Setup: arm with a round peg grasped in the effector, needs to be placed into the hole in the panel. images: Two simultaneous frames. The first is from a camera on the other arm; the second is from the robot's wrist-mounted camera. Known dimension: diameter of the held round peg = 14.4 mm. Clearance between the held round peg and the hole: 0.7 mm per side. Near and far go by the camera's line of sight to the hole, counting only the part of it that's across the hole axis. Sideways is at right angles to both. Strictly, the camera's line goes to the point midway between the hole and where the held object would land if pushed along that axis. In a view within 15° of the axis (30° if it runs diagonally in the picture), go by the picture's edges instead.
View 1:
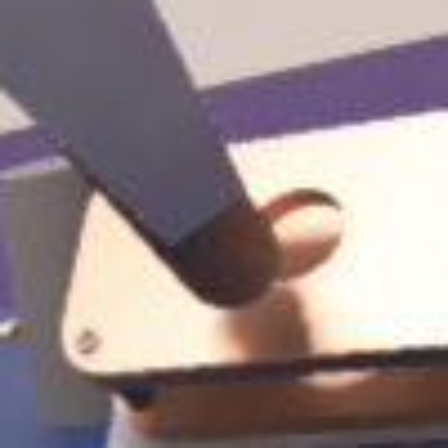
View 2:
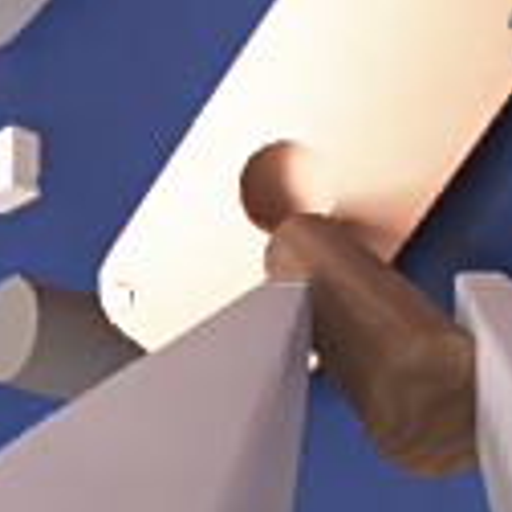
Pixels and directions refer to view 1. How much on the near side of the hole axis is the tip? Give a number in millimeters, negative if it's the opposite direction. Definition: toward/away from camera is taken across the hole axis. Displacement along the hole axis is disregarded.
4
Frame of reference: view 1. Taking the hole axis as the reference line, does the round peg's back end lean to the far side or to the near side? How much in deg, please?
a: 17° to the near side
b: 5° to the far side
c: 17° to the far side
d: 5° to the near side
a
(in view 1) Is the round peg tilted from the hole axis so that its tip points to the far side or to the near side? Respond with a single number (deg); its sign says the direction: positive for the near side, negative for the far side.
-17
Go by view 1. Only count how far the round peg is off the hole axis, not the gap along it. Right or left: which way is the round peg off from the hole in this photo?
It's off to the left.
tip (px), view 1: [229, 259]
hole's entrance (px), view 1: [293, 233]
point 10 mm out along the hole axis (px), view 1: [266, 194]
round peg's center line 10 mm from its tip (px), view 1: [209, 234]
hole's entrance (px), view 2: [286, 189]
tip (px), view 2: [309, 259]
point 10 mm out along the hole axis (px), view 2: [277, 200]
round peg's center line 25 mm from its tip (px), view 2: [344, 299]
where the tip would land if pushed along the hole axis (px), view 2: [315, 247]
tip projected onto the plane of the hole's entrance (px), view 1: [254, 291]
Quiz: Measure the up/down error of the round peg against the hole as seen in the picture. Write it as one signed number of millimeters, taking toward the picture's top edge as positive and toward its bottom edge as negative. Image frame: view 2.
-9 mm
